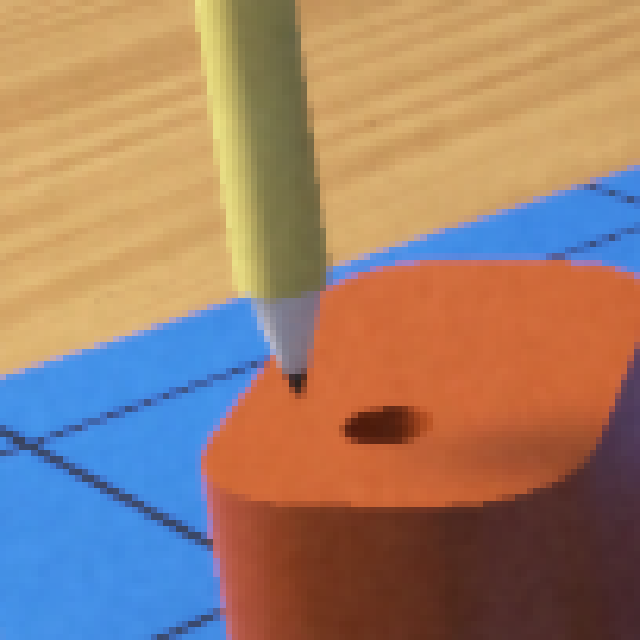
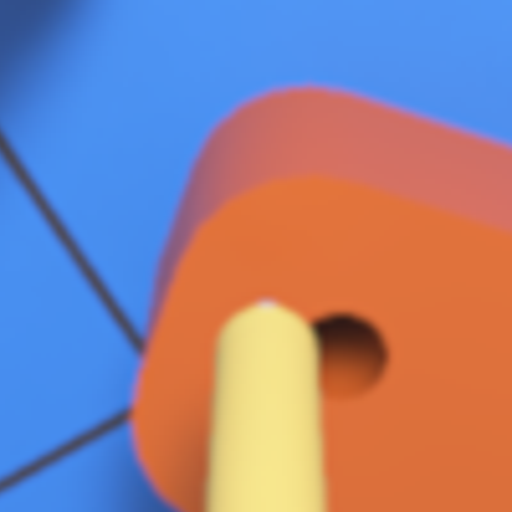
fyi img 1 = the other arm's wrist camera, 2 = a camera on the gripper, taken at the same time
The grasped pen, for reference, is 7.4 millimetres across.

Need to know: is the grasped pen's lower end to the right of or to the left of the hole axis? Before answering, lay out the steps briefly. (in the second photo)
Leading end at (266, 304), hole at (340, 356)
Gap along the axis ≈ 6.4 mm
Pushed straight in, it lands at (266, 276)
Its miss has a component of 71.6 px to the left
Scale that way ≈ 12.25 px/mm
Offset = 71.6 / 12.25 = 5.8 mm
Final answer: left
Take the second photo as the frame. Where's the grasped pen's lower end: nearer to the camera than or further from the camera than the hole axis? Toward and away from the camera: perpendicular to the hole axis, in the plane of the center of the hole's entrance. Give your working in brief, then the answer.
The second photo: leading end at (266, 304), hole at (340, 356)
The first photo: leading end at (298, 395), hole at (388, 425)
Let g be the gap along the axis, d the offset away from the second photo's camera, and s the offset to the right in the second photo
s ≈ -5.8 mm
In the second photo it looks -4.5 mm out along the axis: 0.38 g + 0.92 d + 0.04 s = -4.5
In the first photo it looks 3.3 mm out along the axis: 0.91 g + 0.03 d + 0.41 s = 3.3
Solving: g = 6.5 mm, d = -7.3 mm
Final answer: nearer
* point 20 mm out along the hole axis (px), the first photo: (362, 207)
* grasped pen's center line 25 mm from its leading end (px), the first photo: (259, 102)
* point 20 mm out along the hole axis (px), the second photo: (347, 459)
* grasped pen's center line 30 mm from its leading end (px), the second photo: (266, 469)
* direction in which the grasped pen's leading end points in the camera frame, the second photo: [0.00, -0.24, 0.97]
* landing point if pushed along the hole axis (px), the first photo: (308, 465)
